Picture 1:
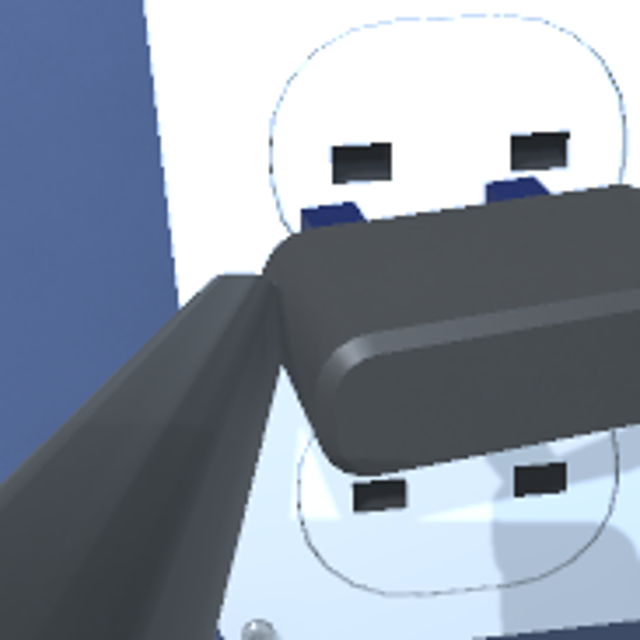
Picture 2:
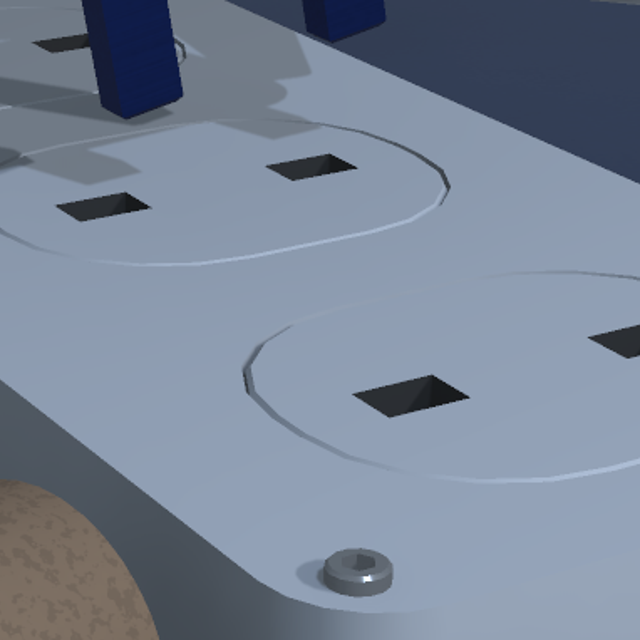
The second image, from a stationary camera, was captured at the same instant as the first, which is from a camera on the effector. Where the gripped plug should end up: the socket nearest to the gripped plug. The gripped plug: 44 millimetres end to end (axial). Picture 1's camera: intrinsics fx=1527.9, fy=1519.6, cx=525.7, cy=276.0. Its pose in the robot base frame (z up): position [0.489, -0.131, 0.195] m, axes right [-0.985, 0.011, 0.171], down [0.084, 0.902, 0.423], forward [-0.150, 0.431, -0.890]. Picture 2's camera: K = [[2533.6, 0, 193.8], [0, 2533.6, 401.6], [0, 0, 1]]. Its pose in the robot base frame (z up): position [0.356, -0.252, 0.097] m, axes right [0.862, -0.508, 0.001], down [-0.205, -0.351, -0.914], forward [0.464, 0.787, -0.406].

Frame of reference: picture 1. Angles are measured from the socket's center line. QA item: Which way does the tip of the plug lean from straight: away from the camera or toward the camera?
The tip leans 3° toward the camera.
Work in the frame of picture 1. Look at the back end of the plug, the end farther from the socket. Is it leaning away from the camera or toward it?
Away
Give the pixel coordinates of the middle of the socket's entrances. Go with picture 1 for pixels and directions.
(451, 157)
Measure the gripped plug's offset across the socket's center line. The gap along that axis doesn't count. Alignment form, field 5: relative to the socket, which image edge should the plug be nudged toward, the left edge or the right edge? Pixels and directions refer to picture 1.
Right edge
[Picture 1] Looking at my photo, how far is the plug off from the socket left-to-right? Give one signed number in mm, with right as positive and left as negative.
-5.4 mm
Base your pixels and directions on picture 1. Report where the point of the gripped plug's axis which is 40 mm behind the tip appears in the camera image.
(539, 362)
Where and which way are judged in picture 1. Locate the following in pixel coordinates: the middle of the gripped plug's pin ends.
(419, 205)
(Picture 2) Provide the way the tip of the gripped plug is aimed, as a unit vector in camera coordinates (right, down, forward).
[0.16, 0.87, 0.47]
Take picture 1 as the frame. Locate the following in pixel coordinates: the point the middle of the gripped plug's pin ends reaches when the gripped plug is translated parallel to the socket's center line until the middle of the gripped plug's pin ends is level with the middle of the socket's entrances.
(410, 175)
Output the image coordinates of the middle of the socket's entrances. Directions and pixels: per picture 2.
(209, 186)
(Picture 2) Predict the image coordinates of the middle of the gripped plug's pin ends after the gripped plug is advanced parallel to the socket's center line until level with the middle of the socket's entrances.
(246, 171)
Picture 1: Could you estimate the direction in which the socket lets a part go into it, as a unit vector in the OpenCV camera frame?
[-0.17, -0.42, 0.89]
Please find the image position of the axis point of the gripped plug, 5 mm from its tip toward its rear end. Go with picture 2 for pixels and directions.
(238, 16)
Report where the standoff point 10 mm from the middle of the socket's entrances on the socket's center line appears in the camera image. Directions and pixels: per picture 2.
(209, 80)
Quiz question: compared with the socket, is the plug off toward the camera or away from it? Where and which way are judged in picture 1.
Away from it
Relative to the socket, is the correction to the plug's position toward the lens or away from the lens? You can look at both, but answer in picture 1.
Toward the lens
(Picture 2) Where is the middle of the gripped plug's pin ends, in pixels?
(247, 68)
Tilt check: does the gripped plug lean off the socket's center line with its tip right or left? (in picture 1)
Left
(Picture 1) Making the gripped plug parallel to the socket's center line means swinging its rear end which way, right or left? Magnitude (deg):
Left, 10°
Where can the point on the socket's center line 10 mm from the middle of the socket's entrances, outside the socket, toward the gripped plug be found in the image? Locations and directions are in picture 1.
(462, 187)
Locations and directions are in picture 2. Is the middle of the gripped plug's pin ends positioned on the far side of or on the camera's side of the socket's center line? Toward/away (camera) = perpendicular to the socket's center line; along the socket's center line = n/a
Far side
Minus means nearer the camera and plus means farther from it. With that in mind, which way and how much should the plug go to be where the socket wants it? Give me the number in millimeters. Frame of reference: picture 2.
-4.3 mm
